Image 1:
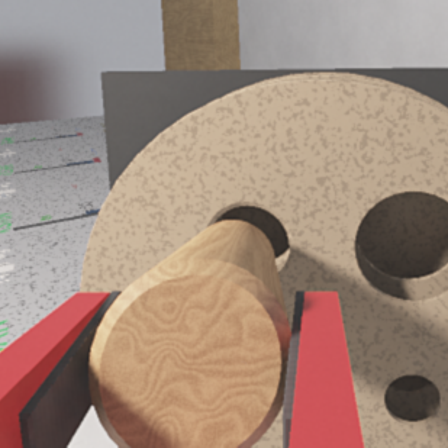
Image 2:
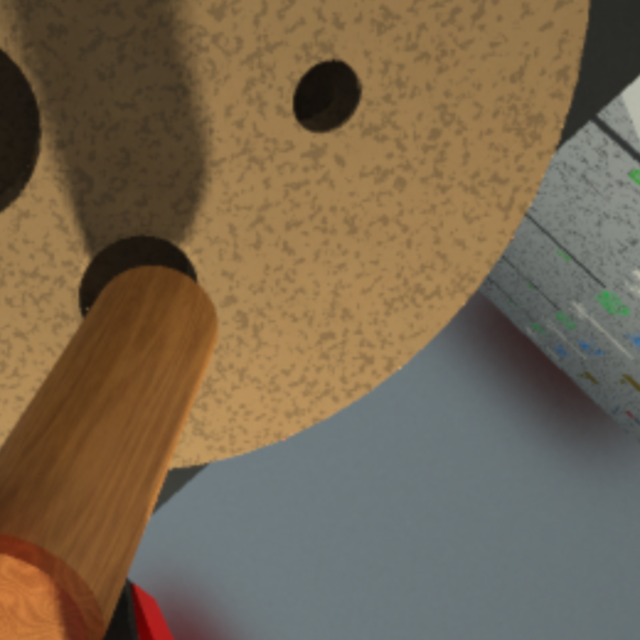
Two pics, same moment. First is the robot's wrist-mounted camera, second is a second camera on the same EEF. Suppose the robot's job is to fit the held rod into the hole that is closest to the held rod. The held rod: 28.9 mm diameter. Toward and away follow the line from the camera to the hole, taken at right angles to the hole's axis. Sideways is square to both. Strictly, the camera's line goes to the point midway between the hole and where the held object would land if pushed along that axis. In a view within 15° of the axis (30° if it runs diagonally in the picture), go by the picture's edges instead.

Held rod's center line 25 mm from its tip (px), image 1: [226, 277]
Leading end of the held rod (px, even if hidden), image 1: [231, 264]
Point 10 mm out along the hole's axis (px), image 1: [241, 258]
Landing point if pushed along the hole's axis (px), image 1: [240, 248]
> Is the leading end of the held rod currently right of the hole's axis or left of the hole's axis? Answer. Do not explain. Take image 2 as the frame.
Right
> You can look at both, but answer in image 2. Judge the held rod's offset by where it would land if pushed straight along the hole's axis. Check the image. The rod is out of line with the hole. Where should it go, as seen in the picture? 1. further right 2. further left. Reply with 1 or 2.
2
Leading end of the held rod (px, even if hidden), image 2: [156, 321]
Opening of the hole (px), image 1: [248, 245]
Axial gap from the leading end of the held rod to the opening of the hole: 12.7 mm
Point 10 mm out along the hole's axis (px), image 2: [143, 312]
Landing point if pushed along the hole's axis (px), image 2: [150, 301]
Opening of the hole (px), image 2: [138, 296]
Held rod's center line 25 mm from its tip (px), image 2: [129, 375]
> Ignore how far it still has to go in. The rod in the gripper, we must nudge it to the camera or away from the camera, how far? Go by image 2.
To the camera, 2.2 mm.
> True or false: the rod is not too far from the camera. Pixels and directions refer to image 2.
False
